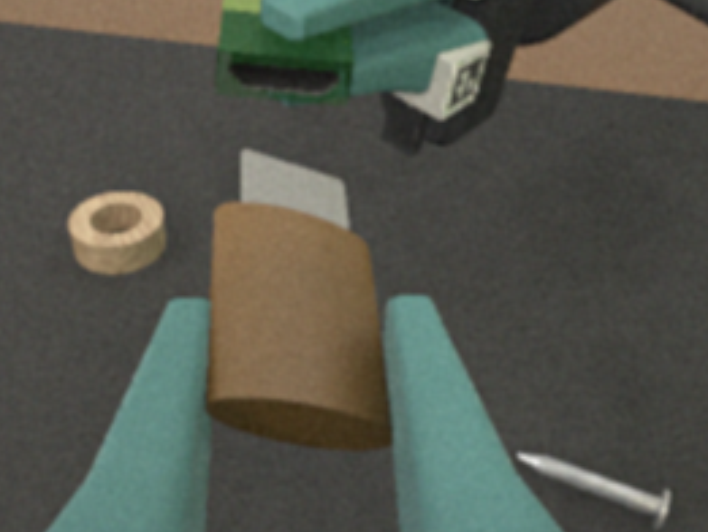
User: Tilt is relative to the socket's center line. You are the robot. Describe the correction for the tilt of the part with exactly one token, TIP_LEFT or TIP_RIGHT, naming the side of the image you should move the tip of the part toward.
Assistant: TIP_RIGHT
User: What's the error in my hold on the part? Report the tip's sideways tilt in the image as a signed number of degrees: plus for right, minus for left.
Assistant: -2°
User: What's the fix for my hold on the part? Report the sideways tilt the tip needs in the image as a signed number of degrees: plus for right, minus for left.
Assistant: 2°
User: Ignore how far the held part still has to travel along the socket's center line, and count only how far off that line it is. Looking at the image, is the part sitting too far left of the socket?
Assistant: No
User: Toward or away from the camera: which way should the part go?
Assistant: Toward the camera
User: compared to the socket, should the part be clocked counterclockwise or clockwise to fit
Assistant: counterclockwise
